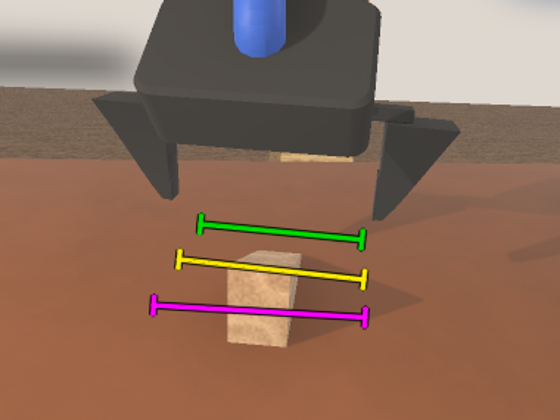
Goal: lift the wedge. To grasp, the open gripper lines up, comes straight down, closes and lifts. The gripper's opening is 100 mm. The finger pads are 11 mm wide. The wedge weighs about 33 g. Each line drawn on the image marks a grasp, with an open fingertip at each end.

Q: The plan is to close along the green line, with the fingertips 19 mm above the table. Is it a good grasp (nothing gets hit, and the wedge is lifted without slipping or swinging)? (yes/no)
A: no
